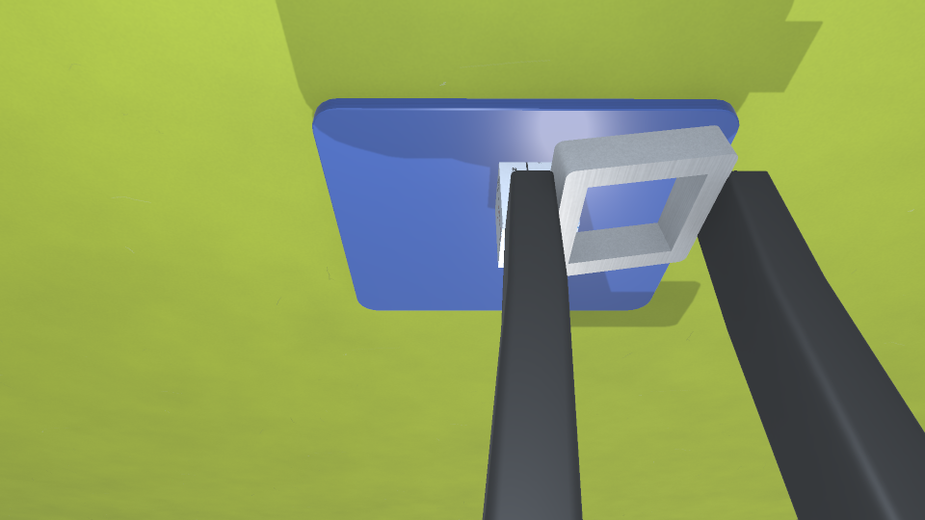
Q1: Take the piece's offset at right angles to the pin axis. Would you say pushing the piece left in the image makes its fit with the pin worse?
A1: No

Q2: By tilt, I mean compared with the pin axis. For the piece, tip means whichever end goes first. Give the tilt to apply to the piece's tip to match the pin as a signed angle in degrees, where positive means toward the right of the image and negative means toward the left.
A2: +9°

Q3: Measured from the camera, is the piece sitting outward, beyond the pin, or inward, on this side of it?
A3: Inward

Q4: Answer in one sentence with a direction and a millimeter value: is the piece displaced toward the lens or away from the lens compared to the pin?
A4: It is displaced 24 mm toward the lens.

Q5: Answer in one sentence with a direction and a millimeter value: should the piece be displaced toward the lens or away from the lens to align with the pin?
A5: It should be displaced 24 mm away from the lens.
